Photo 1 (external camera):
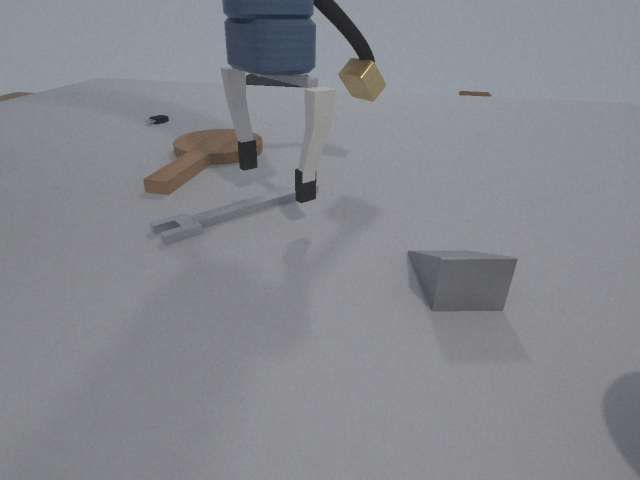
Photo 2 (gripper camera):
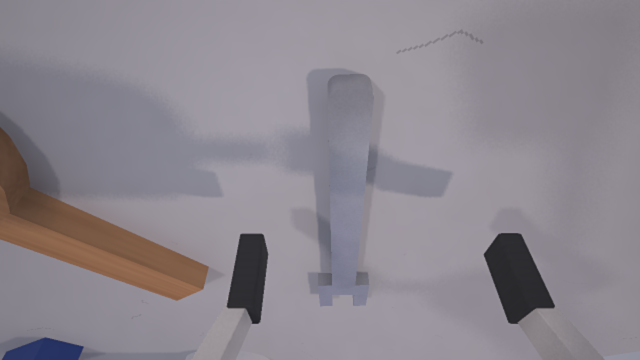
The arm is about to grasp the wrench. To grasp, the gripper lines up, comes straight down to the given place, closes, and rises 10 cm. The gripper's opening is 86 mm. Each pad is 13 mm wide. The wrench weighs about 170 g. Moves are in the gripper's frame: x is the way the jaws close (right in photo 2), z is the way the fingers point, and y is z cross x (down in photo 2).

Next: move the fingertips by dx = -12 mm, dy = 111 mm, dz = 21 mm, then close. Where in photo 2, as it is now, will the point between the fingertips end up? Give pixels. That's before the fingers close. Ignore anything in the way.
(335, 302)

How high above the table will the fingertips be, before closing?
5 mm

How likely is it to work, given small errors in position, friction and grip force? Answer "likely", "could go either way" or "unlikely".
likely
